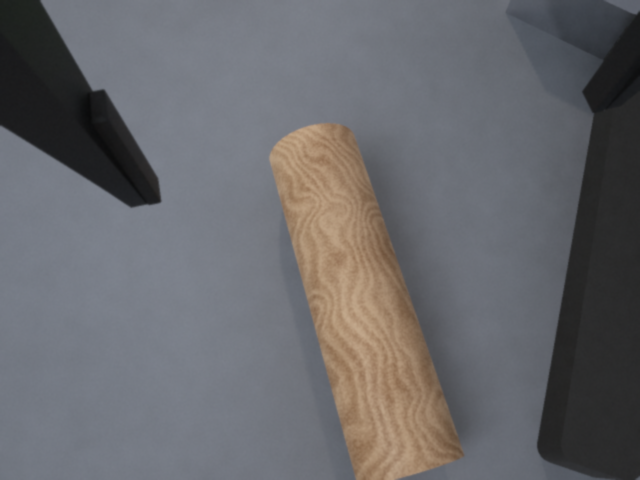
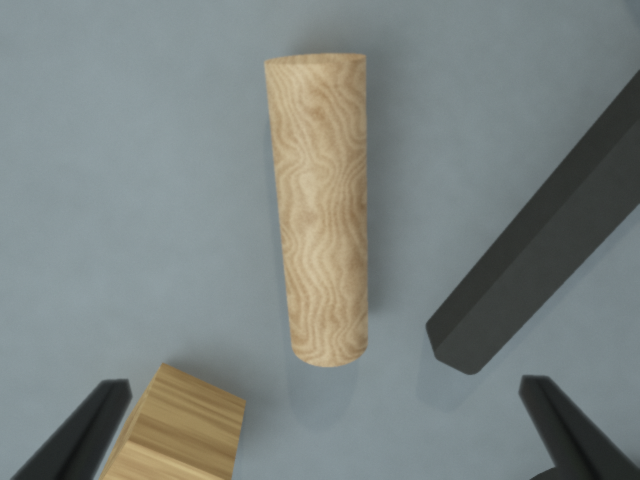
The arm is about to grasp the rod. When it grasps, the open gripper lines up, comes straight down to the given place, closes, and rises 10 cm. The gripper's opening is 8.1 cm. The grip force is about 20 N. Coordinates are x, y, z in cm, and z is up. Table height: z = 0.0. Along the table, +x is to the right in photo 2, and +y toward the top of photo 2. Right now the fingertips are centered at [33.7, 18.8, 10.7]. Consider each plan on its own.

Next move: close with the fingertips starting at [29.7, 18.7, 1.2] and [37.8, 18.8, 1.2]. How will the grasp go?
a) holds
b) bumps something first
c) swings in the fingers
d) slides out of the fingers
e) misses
a

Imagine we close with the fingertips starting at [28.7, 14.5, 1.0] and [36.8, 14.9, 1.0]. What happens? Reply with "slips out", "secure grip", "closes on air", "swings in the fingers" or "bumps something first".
secure grip

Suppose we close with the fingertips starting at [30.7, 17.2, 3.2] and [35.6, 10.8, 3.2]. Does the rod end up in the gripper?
No

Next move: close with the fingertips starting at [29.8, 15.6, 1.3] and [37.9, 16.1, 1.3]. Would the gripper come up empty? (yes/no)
no

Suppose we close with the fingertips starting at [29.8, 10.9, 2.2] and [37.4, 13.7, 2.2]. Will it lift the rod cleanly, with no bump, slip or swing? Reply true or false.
false

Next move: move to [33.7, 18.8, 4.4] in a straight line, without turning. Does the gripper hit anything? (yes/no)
no

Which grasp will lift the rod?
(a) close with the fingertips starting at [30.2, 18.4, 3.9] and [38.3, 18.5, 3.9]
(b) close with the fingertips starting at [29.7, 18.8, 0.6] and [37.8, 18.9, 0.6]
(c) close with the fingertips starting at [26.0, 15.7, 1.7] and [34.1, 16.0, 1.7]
(b)

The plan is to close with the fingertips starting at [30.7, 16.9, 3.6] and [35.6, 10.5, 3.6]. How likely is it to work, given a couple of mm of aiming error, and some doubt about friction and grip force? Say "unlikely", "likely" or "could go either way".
unlikely

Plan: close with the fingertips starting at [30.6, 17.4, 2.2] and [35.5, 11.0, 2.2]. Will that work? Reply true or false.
false

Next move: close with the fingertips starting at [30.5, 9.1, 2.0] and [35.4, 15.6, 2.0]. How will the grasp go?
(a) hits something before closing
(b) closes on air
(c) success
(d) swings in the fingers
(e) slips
a

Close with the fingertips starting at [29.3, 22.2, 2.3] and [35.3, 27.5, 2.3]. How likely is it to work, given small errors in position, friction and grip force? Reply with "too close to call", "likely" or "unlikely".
unlikely
